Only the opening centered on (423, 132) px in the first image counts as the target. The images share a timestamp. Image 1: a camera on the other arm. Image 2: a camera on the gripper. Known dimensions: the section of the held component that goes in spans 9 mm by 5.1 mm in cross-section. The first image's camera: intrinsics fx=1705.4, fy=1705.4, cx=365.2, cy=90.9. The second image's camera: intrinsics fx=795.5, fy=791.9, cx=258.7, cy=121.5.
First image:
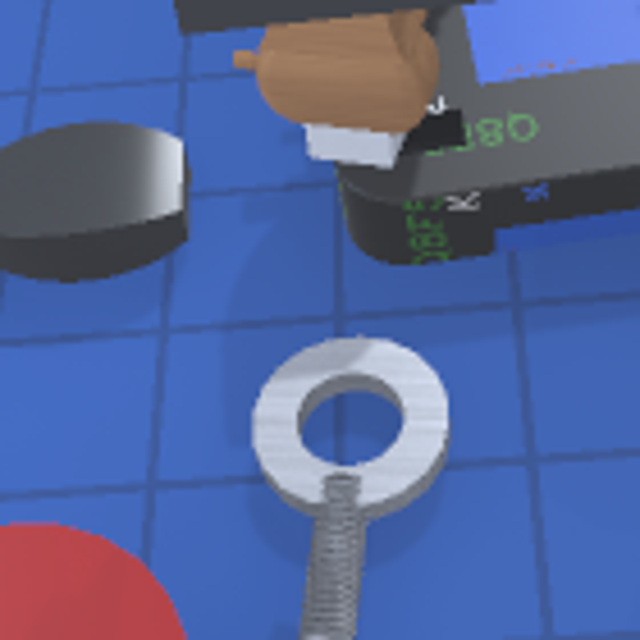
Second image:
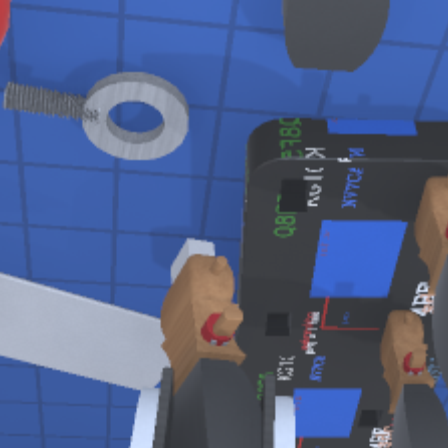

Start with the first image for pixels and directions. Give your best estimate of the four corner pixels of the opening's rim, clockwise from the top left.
[379, 120], [461, 108], [469, 145], [385, 158]
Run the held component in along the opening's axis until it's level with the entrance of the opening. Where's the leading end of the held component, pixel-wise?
[379, 279]
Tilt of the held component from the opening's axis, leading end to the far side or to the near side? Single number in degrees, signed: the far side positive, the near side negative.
-7
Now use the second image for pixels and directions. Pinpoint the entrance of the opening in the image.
[294, 195]
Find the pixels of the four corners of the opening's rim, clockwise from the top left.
[281, 179], [311, 179], [307, 211], [278, 211]
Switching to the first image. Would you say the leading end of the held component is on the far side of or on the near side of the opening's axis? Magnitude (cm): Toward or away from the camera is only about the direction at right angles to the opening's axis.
2.15 cm to the near side
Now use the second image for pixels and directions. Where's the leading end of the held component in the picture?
[191, 254]
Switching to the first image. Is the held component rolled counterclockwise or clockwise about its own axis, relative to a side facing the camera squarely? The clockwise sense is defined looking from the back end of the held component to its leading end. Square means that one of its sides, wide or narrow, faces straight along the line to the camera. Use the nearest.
Clockwise
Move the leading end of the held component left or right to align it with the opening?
Right
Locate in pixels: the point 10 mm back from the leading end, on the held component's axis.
[348, 73]
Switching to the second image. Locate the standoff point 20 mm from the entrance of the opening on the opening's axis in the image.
[301, 270]
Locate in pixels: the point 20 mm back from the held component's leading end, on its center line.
[201, 349]
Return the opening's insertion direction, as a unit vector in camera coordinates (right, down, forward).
[-0.03, -0.67, 0.74]
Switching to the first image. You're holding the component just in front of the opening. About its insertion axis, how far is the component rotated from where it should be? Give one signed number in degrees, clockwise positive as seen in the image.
+21°
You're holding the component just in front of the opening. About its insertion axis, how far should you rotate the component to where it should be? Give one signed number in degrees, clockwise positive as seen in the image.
-21°
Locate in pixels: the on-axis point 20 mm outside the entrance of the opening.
[409, 15]
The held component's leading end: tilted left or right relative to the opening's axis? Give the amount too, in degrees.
1° left
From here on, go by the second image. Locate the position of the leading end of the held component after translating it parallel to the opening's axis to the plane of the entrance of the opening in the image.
[195, 168]
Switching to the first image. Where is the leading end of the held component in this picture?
[358, 147]
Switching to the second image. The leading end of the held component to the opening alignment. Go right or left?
Right
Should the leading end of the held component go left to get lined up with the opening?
No
